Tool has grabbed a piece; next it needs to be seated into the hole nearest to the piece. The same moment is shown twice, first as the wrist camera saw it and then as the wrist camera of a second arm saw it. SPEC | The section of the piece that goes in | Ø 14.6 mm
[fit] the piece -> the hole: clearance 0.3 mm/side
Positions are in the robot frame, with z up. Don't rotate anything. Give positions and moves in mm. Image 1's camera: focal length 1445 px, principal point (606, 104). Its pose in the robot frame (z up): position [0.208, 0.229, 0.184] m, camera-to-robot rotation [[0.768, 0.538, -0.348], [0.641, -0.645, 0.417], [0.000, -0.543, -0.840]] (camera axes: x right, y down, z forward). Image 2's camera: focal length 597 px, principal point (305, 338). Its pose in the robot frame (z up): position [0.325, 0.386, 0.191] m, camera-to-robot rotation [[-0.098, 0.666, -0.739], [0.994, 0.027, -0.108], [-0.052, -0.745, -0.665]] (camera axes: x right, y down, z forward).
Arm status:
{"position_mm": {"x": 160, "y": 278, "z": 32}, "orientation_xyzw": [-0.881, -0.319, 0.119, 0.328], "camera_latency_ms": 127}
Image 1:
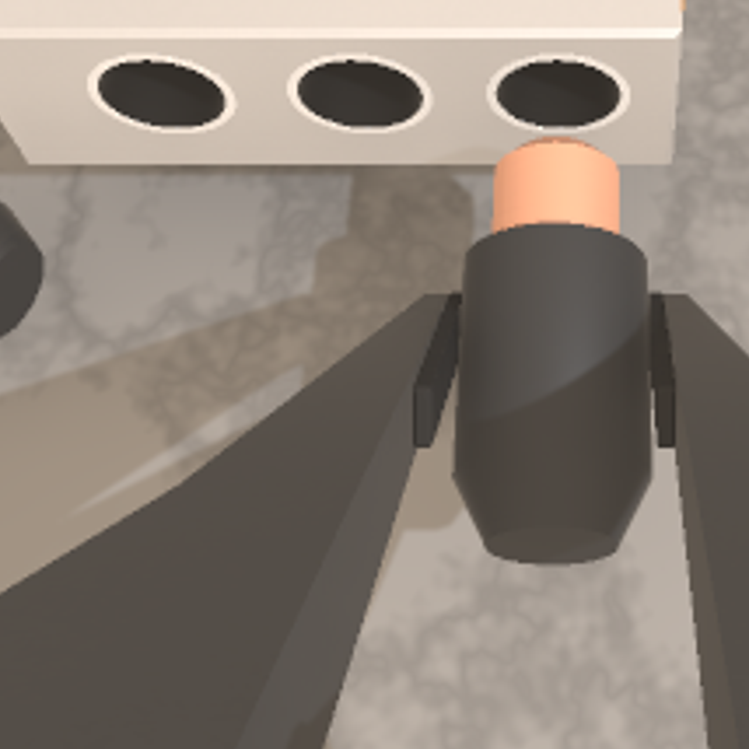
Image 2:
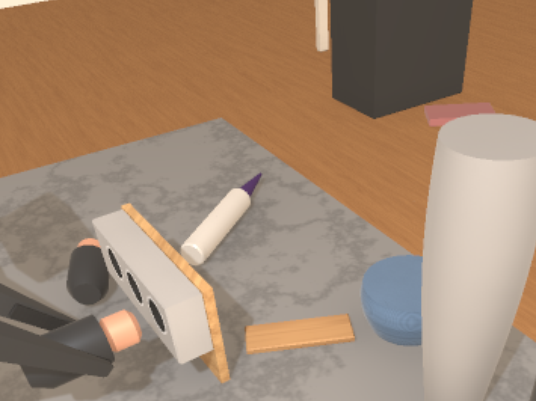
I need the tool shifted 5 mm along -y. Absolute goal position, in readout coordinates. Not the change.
{"x": 160, "y": 273, "z": 32}
